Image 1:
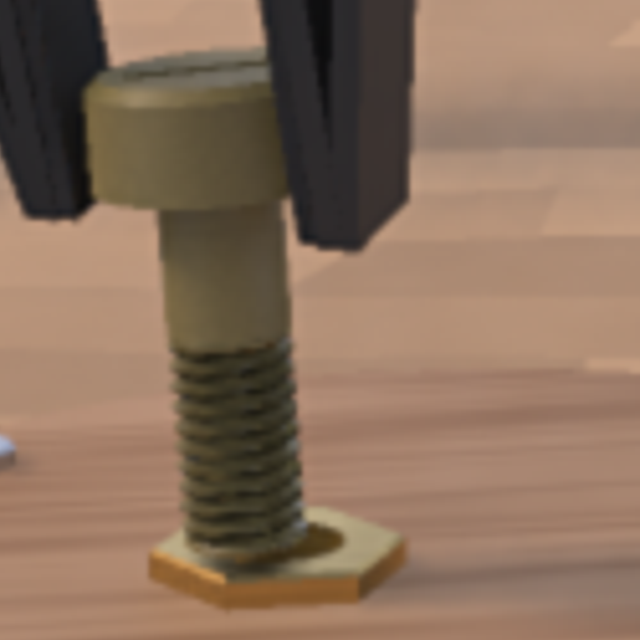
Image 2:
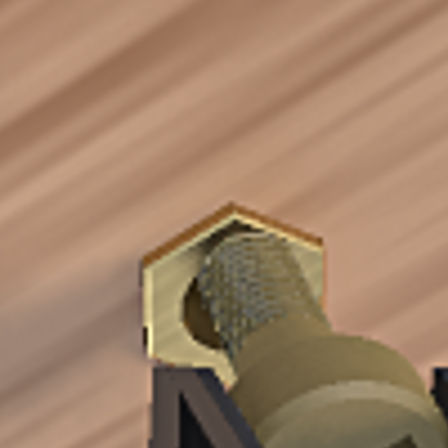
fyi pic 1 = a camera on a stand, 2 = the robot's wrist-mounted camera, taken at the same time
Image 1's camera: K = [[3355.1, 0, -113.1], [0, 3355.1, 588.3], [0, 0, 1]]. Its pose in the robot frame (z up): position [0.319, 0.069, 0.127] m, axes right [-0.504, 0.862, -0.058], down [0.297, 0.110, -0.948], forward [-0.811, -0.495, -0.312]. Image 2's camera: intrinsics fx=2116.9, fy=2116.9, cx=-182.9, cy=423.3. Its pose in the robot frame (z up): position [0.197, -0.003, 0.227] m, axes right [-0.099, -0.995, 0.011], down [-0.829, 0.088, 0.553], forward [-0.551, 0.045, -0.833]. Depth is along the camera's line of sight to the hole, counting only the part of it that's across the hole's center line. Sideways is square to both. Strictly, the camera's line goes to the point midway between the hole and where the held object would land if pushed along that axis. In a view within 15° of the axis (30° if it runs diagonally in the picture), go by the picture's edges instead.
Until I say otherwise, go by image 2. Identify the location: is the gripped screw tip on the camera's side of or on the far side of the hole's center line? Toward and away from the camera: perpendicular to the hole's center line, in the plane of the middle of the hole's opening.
Camera's side
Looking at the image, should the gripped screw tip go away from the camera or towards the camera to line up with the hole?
Away
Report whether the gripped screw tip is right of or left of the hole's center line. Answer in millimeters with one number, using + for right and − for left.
2
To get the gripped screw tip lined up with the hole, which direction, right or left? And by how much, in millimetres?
2 mm left
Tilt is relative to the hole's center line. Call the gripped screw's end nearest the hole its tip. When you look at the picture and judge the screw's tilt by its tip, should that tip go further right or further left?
The tip should go further right.
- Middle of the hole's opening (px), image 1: [276, 541]
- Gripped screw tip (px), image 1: [245, 539]
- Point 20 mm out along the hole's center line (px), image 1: [271, 294]
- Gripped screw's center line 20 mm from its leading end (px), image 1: [226, 290]
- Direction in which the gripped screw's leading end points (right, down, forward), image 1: [0.10, 0.95, 0.31]
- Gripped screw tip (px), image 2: [246, 274]
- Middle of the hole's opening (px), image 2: [235, 305]
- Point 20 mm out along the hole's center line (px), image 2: [274, 416]
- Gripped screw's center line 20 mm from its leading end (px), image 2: [296, 379]
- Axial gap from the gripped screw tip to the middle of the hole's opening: 1 mm
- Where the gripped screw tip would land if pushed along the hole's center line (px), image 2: [244, 267]
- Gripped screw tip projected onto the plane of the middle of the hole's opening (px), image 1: [245, 555]
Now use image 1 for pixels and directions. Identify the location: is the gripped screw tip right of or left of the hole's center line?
Left
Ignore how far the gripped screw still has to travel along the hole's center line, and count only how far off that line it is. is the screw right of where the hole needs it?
no
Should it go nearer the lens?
No
